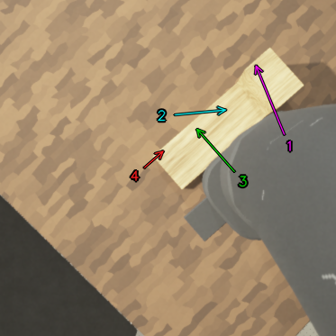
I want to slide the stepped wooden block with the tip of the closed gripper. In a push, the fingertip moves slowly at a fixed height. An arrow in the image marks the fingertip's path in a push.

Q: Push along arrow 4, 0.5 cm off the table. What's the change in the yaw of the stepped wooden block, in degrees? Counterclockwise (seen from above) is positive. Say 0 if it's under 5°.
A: 0
